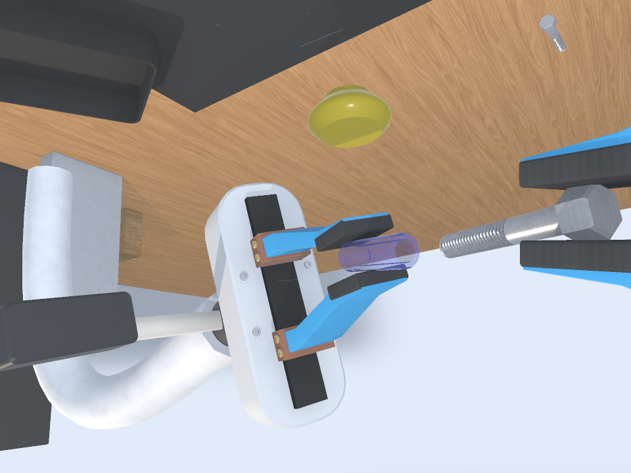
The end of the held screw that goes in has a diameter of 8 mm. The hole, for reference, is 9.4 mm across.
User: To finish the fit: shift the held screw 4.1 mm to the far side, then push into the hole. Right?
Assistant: Not yet. Swing the held screw's back end 5° toward the bottom of the picture, pivoting on its tip. Then make that move, and push it straight in.

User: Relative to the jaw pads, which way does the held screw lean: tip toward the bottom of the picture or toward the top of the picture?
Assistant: down
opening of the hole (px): (405, 250)
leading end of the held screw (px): (448, 246)
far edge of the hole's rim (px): (415, 249)
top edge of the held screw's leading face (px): (446, 235)
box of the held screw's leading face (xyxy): [438, 235, 457, 258]
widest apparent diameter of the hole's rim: 24 px
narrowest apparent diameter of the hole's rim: 20 px
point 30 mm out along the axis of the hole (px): (460, 244)
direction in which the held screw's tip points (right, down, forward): [-0.44, 0.18, 0.88]
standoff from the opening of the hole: 28.5 mm
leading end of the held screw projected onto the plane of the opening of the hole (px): (396, 252)
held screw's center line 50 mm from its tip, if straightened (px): (591, 231)
